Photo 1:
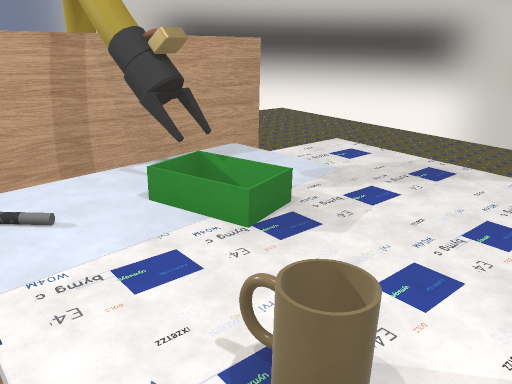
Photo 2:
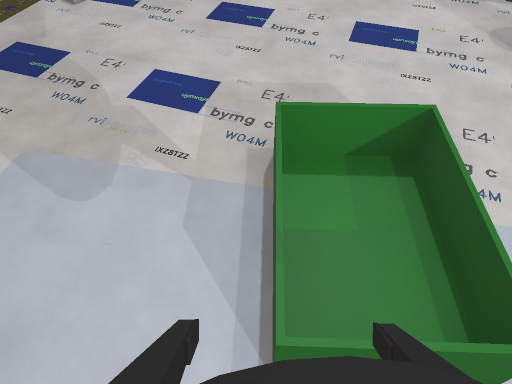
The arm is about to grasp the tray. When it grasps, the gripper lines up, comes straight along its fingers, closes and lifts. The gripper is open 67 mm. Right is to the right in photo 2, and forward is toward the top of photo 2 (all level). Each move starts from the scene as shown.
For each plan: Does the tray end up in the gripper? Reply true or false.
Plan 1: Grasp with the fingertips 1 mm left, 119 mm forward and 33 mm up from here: false
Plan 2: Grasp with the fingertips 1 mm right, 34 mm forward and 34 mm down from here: true
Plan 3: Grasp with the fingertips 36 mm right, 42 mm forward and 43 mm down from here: false
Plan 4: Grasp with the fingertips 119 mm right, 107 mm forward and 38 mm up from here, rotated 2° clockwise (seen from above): false
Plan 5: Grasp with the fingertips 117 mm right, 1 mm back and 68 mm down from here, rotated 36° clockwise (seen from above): false
